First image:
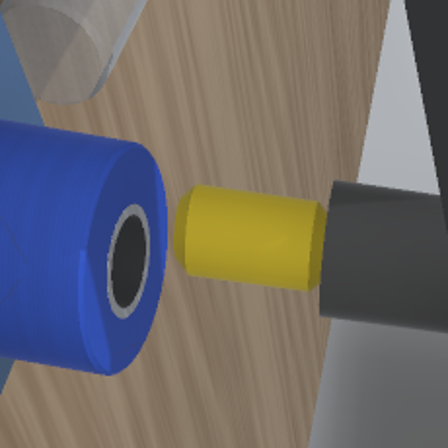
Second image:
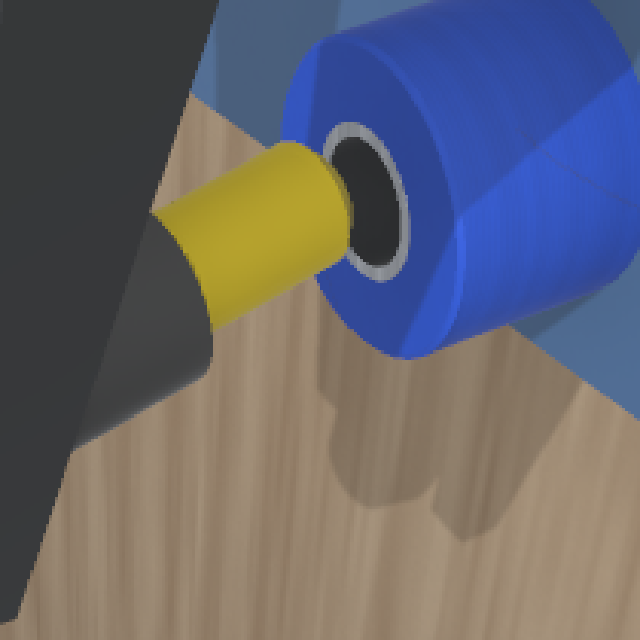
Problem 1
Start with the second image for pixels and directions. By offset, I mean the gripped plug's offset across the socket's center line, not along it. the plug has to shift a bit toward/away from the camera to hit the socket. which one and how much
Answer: away, 3.9 mm
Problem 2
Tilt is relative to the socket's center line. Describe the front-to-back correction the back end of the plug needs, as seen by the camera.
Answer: Leaning away from the camera
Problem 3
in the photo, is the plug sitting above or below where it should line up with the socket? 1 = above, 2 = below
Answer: 1
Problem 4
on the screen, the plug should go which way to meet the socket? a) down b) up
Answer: a
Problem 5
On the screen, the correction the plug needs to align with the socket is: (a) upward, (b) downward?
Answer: (b) downward
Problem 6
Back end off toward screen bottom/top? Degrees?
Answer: Toward screen bottom, 8°
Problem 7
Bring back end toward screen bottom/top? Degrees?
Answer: Toward screen top, 8°
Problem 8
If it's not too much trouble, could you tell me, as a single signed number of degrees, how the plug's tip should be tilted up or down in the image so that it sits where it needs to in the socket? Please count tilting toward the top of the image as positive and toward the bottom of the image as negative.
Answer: -8°
